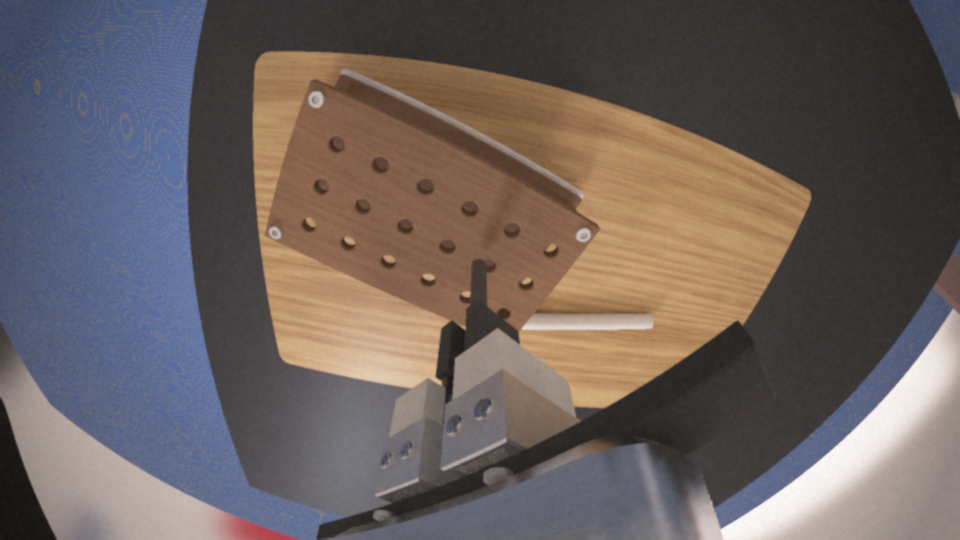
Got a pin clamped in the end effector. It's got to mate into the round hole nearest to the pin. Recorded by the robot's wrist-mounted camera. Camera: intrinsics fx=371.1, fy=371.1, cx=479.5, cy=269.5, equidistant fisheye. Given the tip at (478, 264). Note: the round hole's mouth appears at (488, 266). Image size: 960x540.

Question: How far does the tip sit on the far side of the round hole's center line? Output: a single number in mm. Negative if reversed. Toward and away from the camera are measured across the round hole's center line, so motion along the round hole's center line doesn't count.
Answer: -3.3

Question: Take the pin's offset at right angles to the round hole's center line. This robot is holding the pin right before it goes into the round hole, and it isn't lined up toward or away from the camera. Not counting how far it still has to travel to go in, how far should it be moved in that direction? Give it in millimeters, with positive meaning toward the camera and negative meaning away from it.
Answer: -3.3 mm

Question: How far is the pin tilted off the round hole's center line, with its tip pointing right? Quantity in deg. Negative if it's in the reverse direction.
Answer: 0

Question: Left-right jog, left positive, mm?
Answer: -3.9 mm

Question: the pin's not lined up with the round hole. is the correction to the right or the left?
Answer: to the right
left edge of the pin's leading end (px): (473, 264)
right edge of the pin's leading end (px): (484, 264)
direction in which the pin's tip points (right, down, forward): [0.00, -0.54, 0.84]
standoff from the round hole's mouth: 3.9 mm
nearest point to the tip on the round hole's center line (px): (488, 271)
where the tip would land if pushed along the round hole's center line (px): (478, 259)
